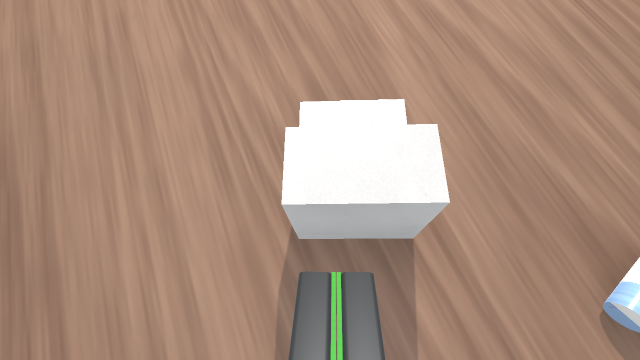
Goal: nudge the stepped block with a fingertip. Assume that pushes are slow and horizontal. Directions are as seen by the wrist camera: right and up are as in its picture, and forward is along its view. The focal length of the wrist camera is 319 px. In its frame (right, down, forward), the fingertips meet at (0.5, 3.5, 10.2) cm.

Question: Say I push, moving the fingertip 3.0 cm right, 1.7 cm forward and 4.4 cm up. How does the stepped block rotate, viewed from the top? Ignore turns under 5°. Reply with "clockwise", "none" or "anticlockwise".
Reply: anticlockwise

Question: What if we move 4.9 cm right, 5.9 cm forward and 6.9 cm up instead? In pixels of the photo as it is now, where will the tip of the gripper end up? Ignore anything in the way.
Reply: (426, 112)

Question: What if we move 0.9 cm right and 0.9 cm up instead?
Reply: (365, 260)

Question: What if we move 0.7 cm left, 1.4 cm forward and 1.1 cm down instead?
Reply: (315, 307)

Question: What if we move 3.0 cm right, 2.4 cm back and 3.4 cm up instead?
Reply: (462, 184)
